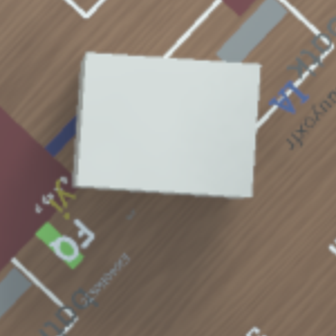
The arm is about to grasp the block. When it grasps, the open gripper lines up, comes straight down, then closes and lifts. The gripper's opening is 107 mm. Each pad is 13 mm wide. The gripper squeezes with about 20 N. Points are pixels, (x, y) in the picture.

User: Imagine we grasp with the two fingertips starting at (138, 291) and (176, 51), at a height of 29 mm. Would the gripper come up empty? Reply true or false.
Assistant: false
